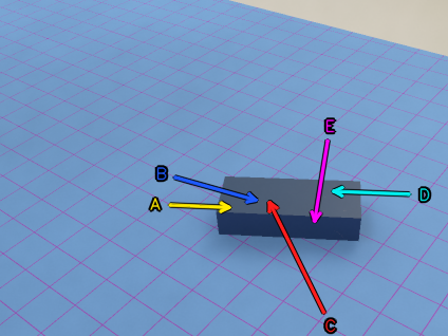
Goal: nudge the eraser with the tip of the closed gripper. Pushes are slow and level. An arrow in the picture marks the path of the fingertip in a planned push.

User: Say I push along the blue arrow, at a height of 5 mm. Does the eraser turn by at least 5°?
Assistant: No.
